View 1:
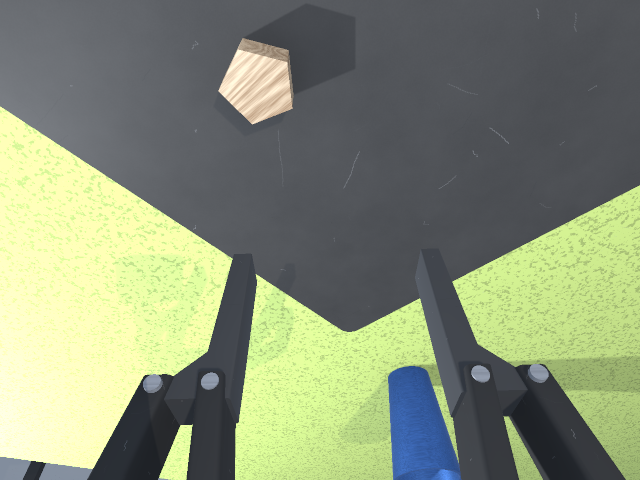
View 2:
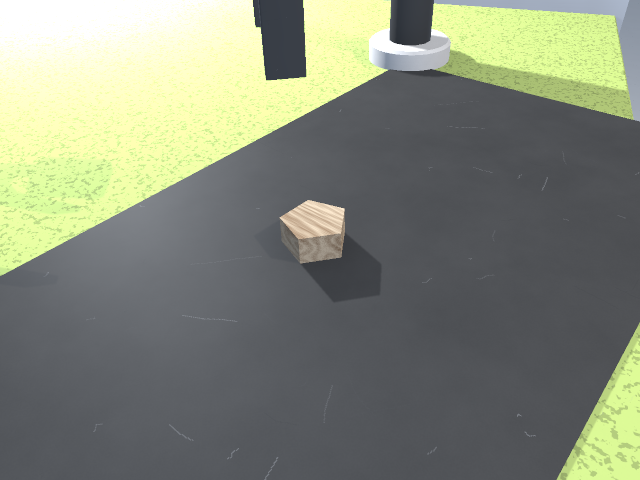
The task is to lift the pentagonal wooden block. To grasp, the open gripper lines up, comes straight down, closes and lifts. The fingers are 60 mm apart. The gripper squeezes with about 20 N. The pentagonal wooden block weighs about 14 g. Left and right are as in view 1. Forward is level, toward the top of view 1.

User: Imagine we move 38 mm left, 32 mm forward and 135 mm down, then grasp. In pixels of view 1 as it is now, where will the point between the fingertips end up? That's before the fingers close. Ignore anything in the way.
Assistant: (259, 52)

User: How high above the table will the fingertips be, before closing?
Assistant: 8 mm

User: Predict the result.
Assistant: It's held firmly, and lifts cleanly.
